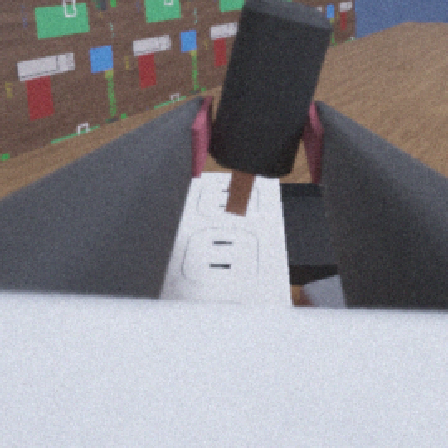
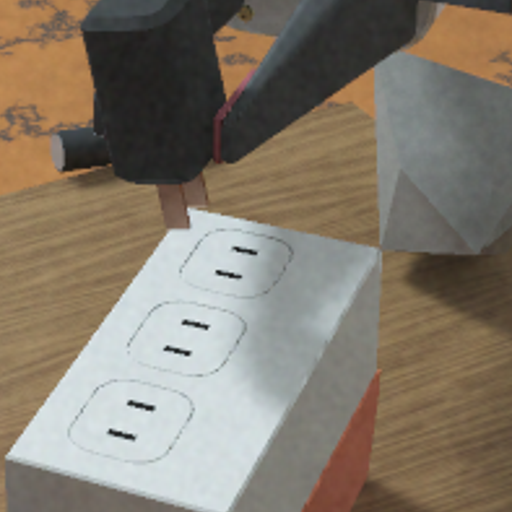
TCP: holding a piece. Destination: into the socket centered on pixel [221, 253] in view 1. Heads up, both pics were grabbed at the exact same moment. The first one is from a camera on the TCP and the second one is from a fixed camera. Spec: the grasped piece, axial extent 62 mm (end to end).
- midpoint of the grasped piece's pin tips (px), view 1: (235, 202)
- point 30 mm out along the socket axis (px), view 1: (223, 171)
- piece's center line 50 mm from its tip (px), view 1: (277, 44)
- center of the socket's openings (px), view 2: (186, 337)
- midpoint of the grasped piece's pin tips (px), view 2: (188, 217)
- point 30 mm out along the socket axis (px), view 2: (187, 236)
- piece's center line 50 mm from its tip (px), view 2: (148, 38)
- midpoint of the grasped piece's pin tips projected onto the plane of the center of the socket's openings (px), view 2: (187, 305)
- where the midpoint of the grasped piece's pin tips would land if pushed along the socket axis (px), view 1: (233, 282)

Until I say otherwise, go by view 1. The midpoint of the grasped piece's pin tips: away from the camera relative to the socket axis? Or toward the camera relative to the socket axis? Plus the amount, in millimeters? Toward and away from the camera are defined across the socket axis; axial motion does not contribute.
toward, 14.0 mm

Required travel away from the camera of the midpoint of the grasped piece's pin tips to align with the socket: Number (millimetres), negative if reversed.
14.0

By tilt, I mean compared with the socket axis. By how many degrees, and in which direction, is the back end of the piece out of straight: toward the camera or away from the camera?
1.5°, toward the camera

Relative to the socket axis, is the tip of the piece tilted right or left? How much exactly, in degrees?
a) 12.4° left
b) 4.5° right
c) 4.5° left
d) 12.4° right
a

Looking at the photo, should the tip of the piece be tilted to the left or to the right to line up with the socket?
To the right.

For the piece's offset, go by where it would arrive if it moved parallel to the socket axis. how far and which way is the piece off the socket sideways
4.2 mm right

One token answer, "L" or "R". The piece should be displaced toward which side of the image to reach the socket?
L
